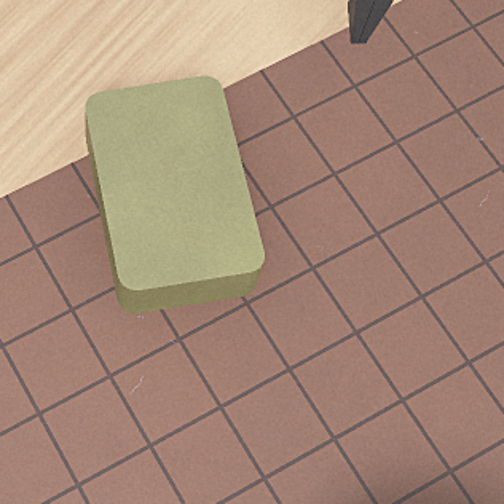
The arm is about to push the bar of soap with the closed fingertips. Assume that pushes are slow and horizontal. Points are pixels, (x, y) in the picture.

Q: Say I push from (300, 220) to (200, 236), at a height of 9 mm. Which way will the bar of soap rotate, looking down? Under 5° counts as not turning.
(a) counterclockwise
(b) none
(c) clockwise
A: c
